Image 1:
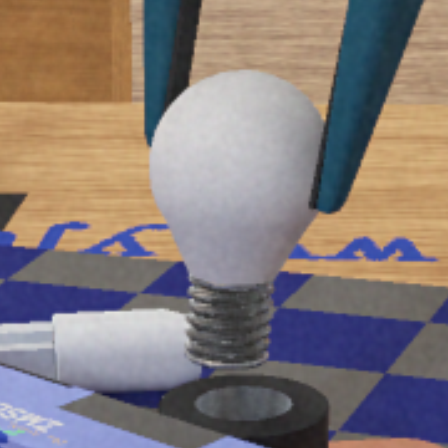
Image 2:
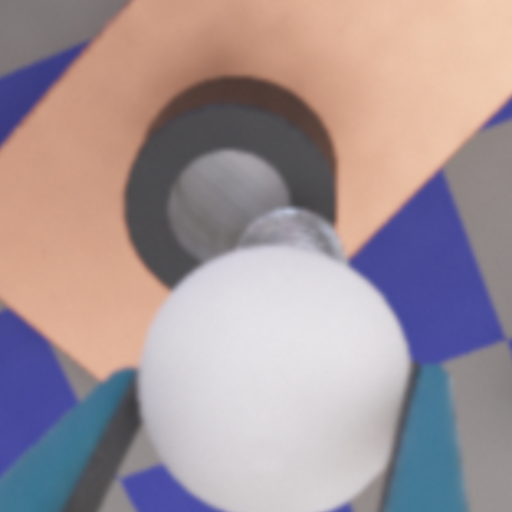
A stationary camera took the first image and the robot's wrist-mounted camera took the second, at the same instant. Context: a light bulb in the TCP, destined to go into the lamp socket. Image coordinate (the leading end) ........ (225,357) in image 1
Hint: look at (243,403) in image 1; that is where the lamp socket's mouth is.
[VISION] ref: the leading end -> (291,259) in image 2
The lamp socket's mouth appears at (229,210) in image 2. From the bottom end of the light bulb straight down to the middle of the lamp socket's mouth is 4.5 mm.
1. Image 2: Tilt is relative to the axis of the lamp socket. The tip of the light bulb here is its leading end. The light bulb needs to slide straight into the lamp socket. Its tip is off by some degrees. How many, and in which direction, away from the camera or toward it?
4 degrees, toward the camera.
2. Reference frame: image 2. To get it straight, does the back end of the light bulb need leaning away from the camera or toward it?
Toward the camera
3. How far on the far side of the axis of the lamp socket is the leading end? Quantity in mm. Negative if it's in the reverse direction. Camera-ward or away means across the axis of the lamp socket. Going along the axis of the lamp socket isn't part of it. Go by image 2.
4
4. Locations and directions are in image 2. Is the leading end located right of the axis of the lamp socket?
yes
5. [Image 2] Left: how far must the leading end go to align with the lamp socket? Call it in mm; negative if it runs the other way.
8
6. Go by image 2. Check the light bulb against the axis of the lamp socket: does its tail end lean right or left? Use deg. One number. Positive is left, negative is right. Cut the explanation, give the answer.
1
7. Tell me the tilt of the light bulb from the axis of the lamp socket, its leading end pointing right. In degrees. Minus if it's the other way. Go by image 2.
1
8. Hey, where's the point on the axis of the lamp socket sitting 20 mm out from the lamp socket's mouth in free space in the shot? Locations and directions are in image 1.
(244,281)
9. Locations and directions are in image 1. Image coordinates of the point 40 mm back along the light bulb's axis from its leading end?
(245,106)
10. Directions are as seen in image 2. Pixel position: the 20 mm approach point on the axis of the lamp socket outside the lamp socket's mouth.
(217,268)
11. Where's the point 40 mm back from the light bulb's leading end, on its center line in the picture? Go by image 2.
(269,428)
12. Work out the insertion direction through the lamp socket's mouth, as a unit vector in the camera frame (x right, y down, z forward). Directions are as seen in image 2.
[-0.16, -0.39, 0.91]
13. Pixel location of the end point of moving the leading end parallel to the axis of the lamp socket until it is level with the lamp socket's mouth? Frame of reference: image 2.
(292,246)
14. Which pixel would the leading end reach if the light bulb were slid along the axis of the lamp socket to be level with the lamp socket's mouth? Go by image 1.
(225,384)
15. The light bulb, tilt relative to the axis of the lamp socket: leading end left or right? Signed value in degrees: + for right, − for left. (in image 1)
-4
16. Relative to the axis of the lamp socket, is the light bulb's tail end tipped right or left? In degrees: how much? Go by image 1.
right, 4°
